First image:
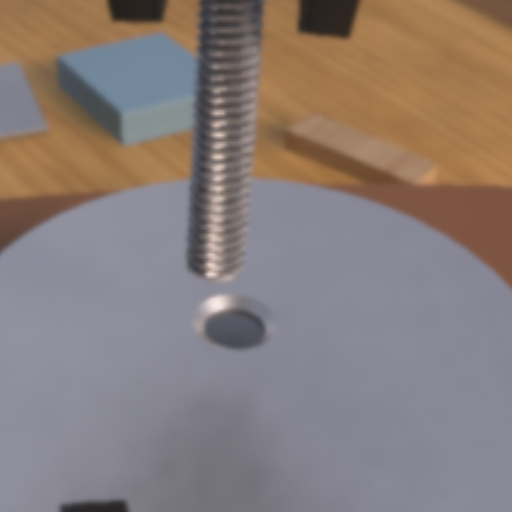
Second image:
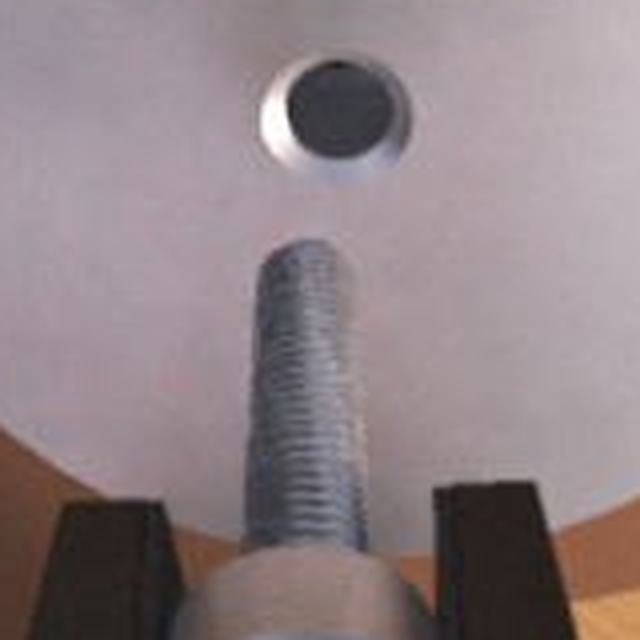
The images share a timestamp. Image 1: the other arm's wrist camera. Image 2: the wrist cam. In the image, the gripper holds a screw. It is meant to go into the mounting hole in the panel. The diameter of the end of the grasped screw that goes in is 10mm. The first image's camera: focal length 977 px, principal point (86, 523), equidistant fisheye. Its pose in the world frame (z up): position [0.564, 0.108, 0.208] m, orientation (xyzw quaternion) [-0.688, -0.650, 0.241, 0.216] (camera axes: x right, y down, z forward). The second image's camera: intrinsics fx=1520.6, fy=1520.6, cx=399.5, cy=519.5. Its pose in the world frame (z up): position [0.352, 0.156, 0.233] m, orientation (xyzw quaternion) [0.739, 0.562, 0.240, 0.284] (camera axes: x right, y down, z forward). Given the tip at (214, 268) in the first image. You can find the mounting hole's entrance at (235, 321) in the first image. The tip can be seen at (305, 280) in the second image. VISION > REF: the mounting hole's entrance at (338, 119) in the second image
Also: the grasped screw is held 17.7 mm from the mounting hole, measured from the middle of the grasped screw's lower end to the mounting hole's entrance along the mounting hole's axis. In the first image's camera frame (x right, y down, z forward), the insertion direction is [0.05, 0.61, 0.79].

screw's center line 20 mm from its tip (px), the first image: (221, 160)
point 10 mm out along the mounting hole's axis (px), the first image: (238, 279)
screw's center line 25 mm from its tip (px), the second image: (305, 419)
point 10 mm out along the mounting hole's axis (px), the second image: (339, 170)
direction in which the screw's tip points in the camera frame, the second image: [-0.05, -0.60, 0.80]
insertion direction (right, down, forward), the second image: [-0.04, -0.69, 0.72]
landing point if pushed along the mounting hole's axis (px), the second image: (306, 185)
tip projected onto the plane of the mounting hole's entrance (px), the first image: (210, 346)
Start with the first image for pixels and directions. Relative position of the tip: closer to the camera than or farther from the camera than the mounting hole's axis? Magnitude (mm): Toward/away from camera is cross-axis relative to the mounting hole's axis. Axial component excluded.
7 mm closer
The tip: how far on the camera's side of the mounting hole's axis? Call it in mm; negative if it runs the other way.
7
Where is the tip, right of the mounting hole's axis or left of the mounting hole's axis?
left
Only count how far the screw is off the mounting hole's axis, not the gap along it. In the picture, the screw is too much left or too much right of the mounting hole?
Too much left
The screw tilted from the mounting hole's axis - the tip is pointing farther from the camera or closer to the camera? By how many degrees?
7 degrees closer
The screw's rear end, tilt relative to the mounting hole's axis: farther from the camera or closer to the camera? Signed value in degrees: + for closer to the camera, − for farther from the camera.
-7
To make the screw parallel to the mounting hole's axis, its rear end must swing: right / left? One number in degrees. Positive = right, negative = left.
-1
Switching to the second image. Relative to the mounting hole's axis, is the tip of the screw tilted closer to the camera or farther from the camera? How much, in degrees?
7 degrees farther
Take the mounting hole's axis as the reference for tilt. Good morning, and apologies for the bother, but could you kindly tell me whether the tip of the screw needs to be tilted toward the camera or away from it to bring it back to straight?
Toward
